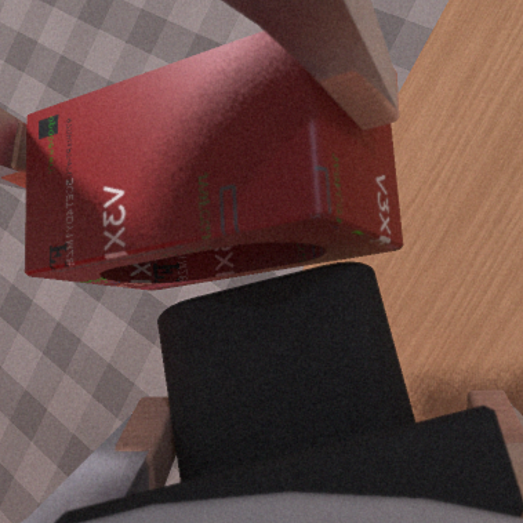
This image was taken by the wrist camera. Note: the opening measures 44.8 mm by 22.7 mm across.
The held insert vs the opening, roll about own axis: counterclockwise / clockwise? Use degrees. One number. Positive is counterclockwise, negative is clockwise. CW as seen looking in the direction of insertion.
-23.5

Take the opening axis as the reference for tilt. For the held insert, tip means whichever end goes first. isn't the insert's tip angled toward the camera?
no

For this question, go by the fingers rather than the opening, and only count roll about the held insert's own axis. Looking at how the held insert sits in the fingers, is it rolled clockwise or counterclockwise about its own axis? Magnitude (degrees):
counterclockwise, 3.8 degrees

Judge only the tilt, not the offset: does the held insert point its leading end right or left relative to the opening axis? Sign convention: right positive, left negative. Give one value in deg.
-7.5

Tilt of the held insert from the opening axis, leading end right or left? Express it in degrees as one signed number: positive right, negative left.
-7.5

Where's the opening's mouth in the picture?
[210, 265]

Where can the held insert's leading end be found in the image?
[266, 293]

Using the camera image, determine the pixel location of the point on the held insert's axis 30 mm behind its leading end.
[301, 460]

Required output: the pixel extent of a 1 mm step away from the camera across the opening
1.0

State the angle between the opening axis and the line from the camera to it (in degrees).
79.6 degrees

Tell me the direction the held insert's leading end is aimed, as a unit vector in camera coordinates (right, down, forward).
[-0.23, -0.91, 0.33]

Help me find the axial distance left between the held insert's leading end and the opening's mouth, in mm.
6 mm

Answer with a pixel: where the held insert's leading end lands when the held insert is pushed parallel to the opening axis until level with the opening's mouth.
[265, 263]

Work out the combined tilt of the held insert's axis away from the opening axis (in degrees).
12.5 degrees
